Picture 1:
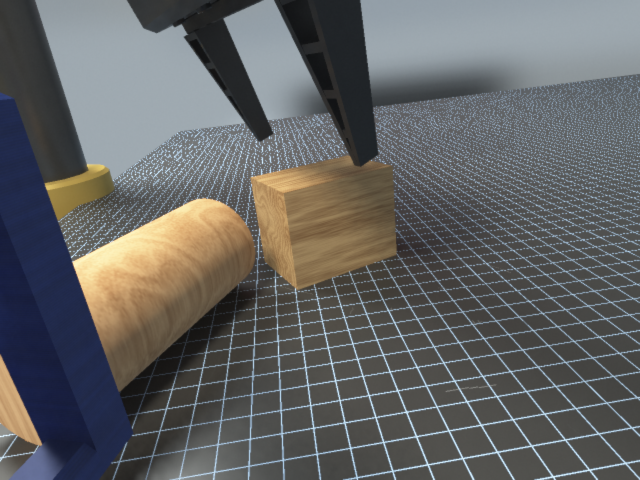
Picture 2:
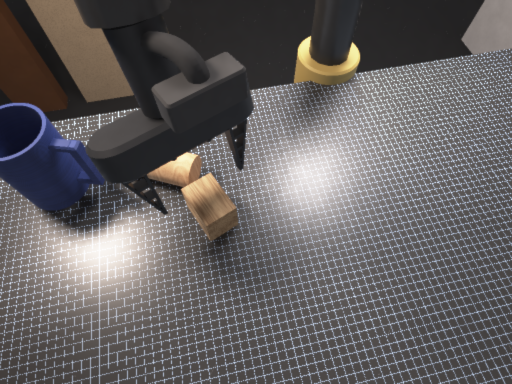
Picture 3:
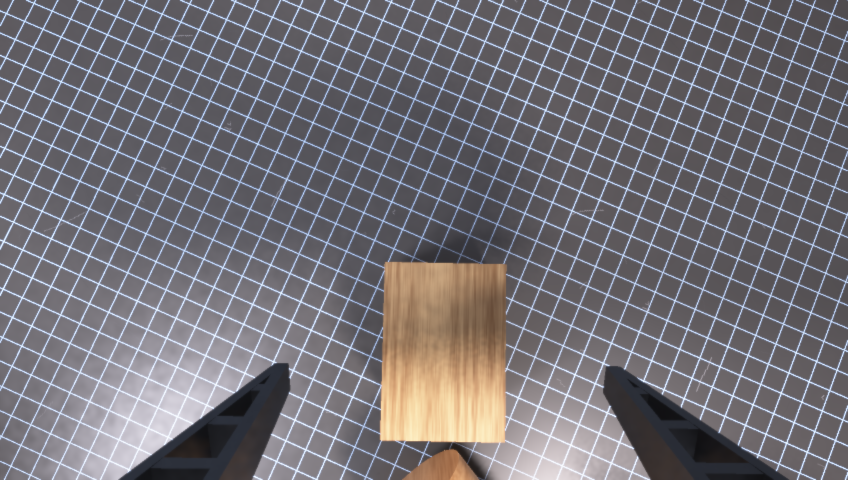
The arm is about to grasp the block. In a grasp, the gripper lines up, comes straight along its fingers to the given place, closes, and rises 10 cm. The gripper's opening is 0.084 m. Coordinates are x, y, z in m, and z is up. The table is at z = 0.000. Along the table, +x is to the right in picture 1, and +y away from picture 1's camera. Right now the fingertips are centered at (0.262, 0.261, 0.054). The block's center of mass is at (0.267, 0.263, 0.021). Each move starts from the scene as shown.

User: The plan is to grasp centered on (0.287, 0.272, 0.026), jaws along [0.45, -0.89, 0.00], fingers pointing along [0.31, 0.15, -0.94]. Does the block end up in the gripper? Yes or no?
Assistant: Yes

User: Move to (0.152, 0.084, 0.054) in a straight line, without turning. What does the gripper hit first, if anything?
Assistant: The mug

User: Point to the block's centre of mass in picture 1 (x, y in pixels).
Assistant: (324, 216)

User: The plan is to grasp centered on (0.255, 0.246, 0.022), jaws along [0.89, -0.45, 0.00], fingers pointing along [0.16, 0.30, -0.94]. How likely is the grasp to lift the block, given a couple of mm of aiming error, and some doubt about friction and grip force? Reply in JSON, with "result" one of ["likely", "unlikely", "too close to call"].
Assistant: {"result": "unlikely"}

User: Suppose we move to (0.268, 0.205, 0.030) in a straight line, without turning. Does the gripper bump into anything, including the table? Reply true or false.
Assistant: true

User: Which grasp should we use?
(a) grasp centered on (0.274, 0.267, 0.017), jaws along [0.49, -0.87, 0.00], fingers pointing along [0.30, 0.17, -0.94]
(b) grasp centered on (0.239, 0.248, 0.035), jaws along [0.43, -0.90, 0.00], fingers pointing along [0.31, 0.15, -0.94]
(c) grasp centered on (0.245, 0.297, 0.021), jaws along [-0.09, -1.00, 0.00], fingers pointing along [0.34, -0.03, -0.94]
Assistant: (a)

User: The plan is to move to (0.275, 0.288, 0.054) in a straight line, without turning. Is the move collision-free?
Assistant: Yes.

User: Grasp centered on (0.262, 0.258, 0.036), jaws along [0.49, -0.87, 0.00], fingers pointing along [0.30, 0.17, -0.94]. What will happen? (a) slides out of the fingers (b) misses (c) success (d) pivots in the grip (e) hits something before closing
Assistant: c
